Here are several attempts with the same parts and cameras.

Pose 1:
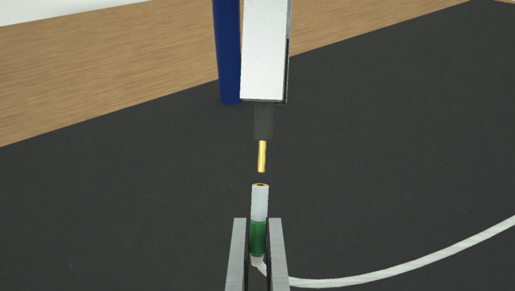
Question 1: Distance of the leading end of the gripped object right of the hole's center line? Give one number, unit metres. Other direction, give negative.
0.000
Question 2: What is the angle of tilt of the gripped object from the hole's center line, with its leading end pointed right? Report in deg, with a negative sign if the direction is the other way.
0.0
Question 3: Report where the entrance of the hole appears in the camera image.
(260, 185)
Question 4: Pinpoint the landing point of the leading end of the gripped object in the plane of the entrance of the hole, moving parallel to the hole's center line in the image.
(260, 185)
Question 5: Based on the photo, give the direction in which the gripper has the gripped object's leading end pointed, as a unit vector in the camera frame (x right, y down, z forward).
[-0.05, 1.00, 0.08]

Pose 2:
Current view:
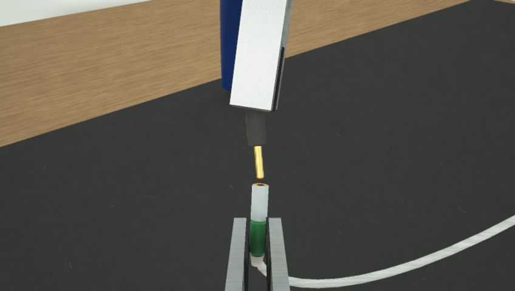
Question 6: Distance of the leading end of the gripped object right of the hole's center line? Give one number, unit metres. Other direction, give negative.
0.000
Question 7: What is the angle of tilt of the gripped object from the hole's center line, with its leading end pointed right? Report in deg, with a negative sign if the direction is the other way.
7.8
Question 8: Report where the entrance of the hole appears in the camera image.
(260, 185)
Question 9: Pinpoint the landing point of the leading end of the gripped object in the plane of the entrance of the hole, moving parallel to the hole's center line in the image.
(260, 185)
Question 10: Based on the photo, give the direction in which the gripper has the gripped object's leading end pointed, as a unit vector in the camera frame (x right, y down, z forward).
[0.09, 1.00, -0.02]

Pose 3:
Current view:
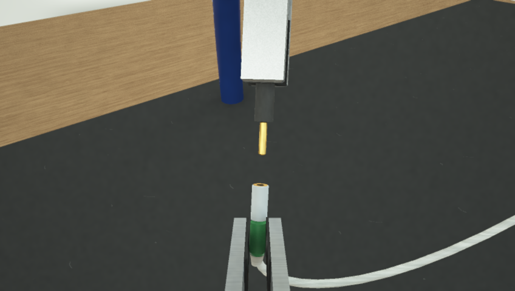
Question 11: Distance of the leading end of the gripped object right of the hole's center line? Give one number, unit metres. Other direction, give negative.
0.000
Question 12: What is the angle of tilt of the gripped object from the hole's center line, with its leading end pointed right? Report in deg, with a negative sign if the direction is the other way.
0.1
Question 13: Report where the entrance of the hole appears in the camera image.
(260, 185)
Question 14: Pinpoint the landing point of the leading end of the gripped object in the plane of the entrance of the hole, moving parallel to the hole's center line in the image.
(260, 185)
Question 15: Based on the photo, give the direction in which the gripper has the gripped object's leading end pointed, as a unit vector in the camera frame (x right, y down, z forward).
[-0.05, 0.99, 0.09]

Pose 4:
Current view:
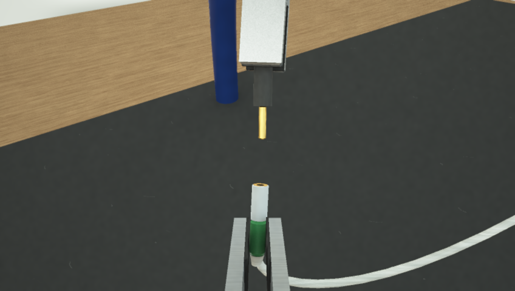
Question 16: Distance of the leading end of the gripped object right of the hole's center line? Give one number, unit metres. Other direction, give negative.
0.000
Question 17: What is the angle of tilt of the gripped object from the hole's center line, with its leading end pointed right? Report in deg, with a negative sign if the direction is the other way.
1.9
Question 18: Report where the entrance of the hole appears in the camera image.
(260, 185)
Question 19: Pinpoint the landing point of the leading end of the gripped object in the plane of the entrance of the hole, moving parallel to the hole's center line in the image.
(259, 183)
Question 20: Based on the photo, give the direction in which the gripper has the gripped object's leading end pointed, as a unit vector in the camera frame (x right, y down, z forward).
[-0.01, 0.99, 0.12]

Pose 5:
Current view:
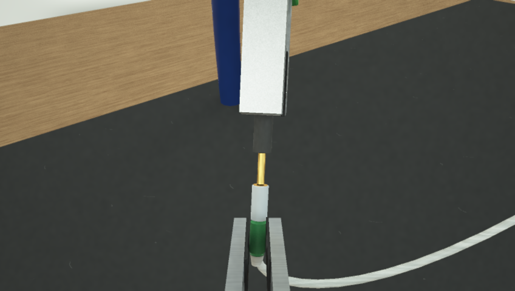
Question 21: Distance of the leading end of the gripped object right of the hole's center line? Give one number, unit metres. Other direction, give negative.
0.000
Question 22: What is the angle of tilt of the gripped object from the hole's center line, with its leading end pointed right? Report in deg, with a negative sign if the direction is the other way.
0.0
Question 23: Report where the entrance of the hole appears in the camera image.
(260, 185)
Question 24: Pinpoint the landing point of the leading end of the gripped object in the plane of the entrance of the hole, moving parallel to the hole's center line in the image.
(260, 185)
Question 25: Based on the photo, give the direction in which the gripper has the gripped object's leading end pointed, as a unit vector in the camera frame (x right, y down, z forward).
[-0.05, 1.00, 0.08]

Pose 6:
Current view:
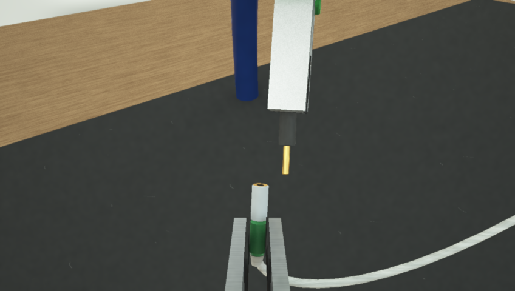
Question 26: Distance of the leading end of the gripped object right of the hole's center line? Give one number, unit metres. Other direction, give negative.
0.014
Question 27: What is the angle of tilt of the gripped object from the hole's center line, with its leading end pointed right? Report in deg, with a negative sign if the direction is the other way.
0.4
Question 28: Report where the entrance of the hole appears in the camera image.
(260, 185)
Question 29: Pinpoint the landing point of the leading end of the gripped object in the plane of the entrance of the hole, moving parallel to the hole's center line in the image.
(285, 179)
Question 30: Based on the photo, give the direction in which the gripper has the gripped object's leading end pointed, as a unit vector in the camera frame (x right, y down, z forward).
[-0.04, 1.00, 0.03]

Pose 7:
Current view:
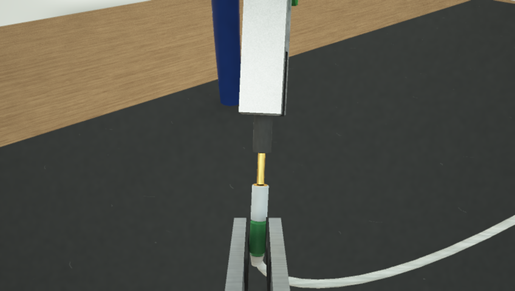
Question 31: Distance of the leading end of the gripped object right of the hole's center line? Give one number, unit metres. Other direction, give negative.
0.000
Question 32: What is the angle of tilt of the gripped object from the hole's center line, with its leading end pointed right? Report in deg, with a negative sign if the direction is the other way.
0.3
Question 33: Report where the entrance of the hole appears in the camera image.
(260, 185)
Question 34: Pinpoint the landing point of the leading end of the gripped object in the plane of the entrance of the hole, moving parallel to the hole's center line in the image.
(260, 185)
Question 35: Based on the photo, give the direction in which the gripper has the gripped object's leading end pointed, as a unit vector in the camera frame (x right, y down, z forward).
[-0.04, 1.00, 0.08]

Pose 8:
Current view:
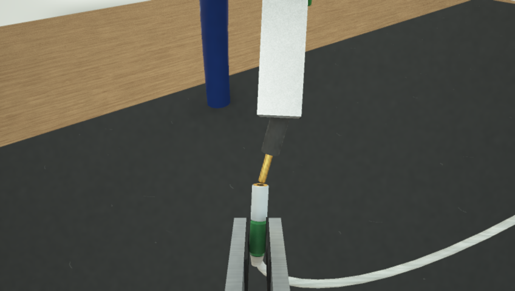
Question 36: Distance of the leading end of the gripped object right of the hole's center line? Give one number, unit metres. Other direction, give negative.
0.001
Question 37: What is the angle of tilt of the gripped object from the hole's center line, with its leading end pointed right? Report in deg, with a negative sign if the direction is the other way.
-12.2
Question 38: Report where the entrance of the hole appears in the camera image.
(260, 185)
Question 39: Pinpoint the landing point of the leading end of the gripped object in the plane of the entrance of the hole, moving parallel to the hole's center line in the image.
(261, 183)
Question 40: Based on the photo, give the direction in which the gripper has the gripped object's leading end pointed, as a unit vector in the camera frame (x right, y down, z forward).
[-0.25, 0.92, 0.29]
